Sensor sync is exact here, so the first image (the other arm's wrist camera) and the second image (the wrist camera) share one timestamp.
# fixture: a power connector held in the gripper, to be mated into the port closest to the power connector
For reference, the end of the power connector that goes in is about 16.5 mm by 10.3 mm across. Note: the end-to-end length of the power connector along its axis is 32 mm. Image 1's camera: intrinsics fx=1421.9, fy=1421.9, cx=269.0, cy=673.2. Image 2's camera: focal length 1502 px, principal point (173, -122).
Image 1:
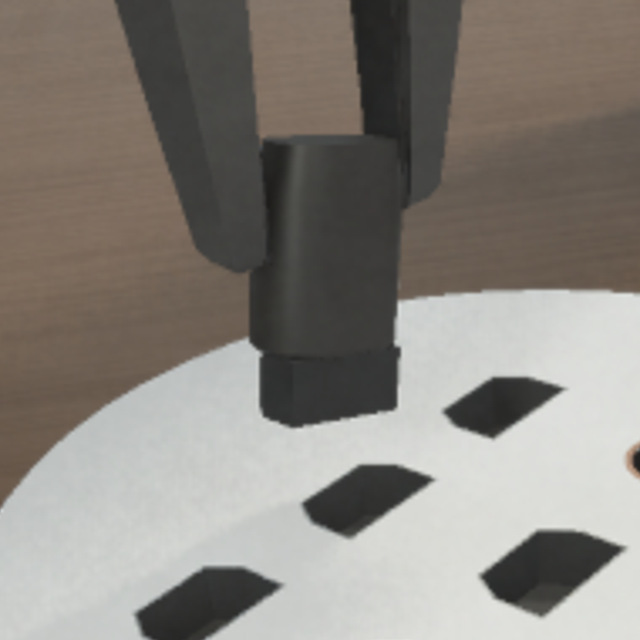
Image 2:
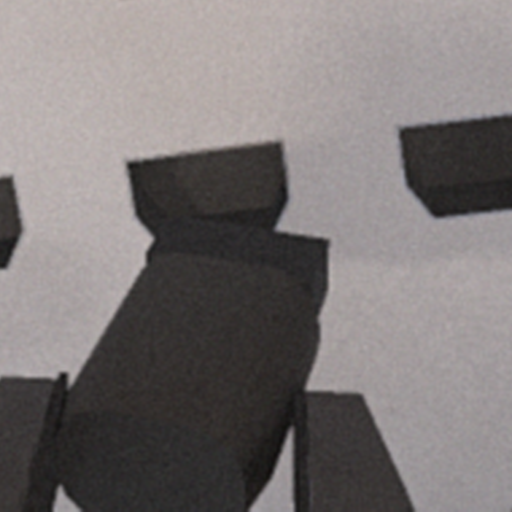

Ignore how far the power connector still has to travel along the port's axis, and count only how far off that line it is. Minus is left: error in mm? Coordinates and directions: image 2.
4.4 mm
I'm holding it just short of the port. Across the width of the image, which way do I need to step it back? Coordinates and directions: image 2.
To the left.
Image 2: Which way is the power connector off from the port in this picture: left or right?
right
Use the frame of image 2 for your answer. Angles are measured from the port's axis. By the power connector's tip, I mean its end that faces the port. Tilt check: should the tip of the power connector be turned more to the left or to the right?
left
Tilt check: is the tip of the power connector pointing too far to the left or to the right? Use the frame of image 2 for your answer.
right
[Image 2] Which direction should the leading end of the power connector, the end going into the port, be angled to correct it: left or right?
left
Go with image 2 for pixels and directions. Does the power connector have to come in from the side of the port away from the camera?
Yes
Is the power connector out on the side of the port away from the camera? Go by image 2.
Yes
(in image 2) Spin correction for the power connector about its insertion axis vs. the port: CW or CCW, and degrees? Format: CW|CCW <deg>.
CCW 10
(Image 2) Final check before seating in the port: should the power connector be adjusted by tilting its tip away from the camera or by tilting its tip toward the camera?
It should be adjusted by tilting its tip 6° away from the camera.
